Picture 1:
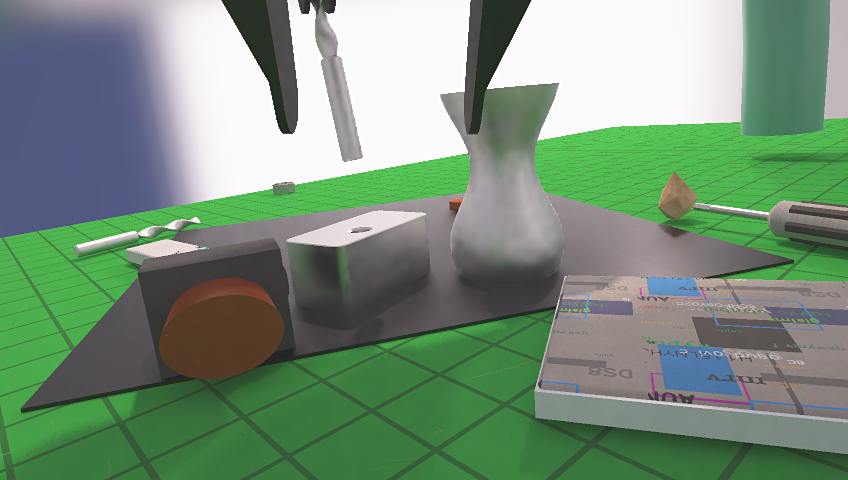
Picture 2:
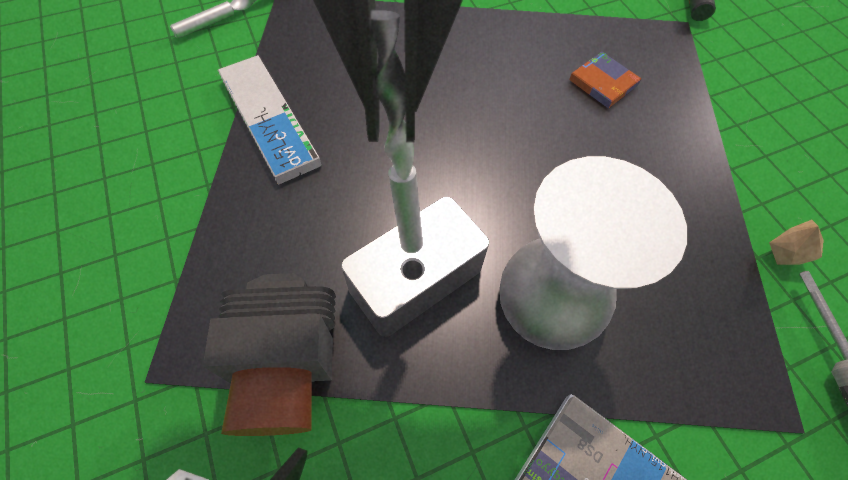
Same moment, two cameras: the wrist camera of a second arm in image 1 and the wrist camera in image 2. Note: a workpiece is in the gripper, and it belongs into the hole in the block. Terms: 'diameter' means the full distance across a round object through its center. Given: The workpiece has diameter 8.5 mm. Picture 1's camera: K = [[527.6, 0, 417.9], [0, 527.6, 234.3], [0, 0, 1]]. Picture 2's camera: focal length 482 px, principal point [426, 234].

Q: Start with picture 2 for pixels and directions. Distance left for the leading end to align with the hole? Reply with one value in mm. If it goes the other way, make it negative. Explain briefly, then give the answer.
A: Leading end at [412, 245], hole at [412, 268]
Gap along the axis ≈ 29.3 mm
Pushed straight in, it lands at [412, 276]
Its miss has a component of 0.5 px left
Scale that way ≈ 2.35 px/mm
Offset = 0.5 / 2.35 = 0.2 mm
Answer: -0.2

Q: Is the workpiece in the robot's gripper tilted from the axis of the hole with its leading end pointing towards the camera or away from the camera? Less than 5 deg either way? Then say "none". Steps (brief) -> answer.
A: Leading end at [412, 245]
50 mm back along its center line: [398, 147]
If it were straight, that would be at [411, 163]
The difference has a component of 17.8 px away from the camera
At about 2.84 px/mm, that's 17.8 / 2.84 = 6.3 mm
Its top leans asin(6.3 / 50) = 7° that way, so its leading end points towards the camera
Answer: towards

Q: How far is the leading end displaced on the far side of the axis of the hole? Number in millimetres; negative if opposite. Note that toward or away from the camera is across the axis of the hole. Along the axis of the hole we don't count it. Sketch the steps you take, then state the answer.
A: Picture 2: leading end at [412, 245], hole at [412, 268]
Picture 1: leading end at [353, 160], hole at [360, 229]
Let g be the gap along the axis, d the offset away from picture 2's camera, and s the offset to the right in picture 2
s ≈ -0.2 mm
In picture 2 it looks 8.7 mm out along the axis: 0.41 g + 0.91 d = 8.7
In picture 1 it looks 27.9 mm out along the axis: 0.98 g + 0.21 d + 0.04 s = 27.9
Solving: g = 29.3 mm, d = -3.6 mm
Answer: -3.6

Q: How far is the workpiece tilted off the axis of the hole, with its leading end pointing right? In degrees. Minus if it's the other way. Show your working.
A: Leading end at [412, 245]
50 mm back along its center line: [398, 147]
If it were straight, that would be at [411, 163]
The difference has a component of 13.2 px left
At about 3.54 px/mm, that's 13.2 / 3.54 = 3.7 mm
Its top leans asin(3.7 / 50) = 4° that way, so its leading end points right
Answer: 4

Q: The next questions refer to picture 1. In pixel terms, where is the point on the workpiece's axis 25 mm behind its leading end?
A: [339, 97]

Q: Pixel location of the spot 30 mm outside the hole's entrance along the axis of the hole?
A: [351, 158]

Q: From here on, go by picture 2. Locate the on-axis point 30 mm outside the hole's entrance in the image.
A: [412, 235]

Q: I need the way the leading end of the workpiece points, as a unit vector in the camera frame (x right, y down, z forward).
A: [0.05, 0.58, 0.81]

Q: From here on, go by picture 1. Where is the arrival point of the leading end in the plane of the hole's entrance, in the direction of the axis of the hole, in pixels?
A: [361, 231]

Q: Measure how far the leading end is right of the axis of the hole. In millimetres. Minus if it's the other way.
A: 0.5

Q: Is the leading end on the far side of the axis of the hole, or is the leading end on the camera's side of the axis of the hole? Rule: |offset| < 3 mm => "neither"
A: camera's side
